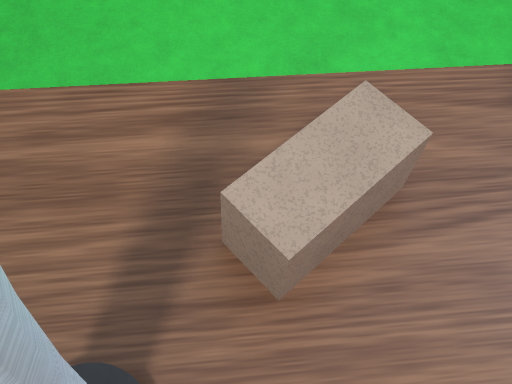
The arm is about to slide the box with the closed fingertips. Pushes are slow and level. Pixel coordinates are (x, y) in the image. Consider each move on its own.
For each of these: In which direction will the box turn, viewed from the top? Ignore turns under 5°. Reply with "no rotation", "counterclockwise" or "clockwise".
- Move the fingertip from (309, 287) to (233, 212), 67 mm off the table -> clockwise
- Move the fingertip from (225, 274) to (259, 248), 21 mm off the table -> no rotation
